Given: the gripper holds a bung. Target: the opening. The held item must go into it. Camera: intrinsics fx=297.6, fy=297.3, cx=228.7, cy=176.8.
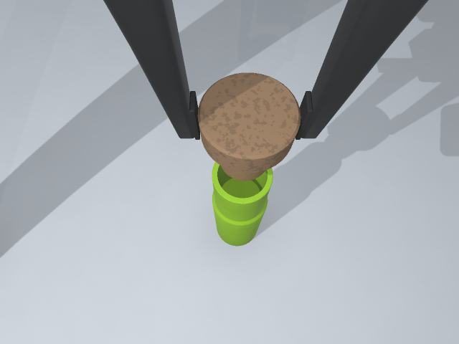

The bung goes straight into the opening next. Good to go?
Yes. It's lined up and straight, so guide it straight in.
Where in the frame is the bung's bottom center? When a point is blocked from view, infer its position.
[244, 157]
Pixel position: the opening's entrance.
[242, 174]
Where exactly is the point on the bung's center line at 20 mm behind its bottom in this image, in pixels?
[246, 137]
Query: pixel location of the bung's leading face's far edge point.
[246, 136]
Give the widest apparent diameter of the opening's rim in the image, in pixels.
50
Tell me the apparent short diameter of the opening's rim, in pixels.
46
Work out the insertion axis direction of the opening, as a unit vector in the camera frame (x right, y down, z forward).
[0.00, 0.38, 0.92]
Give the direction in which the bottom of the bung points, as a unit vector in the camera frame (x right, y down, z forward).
[0.00, 0.38, 0.92]
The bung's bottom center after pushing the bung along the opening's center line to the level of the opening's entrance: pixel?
[242, 174]
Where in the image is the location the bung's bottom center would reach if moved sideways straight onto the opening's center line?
[244, 157]
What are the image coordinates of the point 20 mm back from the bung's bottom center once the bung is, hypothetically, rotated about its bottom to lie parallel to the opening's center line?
[246, 137]
